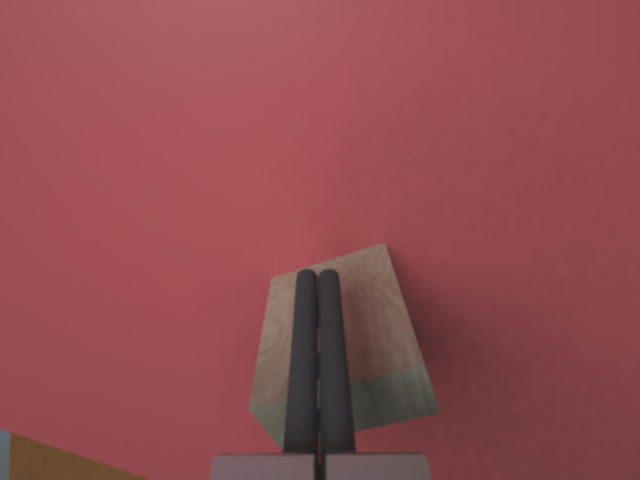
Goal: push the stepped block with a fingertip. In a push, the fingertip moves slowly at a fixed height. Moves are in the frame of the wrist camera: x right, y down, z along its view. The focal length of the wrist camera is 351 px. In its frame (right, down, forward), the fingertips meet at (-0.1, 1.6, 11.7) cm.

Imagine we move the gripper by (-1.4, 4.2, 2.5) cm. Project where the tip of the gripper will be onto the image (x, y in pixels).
(282, 382)

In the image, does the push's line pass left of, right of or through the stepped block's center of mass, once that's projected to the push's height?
Left of it

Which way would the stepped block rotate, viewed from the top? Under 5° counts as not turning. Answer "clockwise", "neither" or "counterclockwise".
counterclockwise
